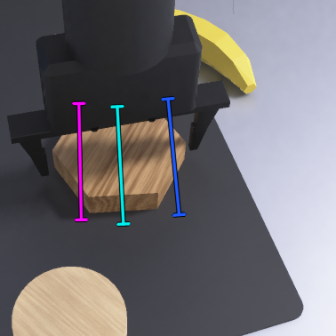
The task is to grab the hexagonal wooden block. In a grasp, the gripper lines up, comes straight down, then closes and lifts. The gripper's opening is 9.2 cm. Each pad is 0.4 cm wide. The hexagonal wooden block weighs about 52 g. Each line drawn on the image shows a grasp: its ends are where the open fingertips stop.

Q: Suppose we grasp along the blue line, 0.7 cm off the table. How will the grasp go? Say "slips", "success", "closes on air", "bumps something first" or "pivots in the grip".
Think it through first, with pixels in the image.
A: Open fingertips: (168, 98) and (179, 214)
Way in: clear.
The fingers overlap it by 1.1 cm from their tips.
They meet a corner or a slope.
That's too steep for friction to hold.
Answer: slips
